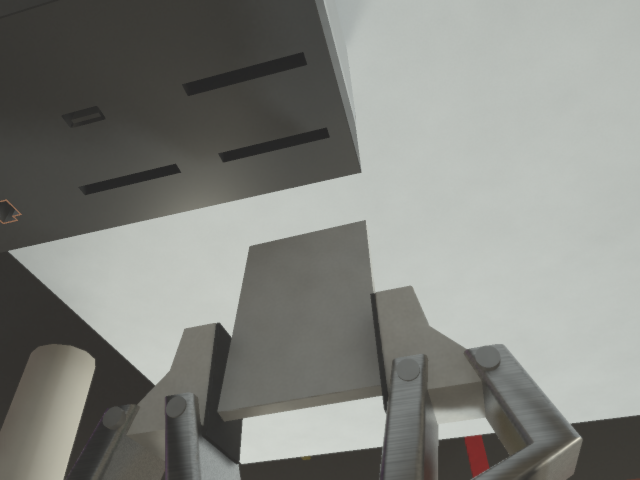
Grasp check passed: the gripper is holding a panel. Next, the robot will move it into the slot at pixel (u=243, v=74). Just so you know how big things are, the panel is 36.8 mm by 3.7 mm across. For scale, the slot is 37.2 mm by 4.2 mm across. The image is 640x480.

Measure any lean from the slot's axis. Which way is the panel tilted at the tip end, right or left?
Right
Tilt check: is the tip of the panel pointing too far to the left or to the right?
right
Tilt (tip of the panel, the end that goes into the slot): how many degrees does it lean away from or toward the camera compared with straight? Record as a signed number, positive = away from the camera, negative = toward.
10°
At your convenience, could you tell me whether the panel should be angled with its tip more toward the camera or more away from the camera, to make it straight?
Toward
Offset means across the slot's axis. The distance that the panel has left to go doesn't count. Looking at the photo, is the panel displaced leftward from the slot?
No
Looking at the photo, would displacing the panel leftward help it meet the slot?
Yes
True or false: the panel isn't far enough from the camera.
False
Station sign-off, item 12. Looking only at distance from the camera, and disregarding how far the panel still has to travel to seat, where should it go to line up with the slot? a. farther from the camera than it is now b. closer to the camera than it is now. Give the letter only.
b
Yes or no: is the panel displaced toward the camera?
No
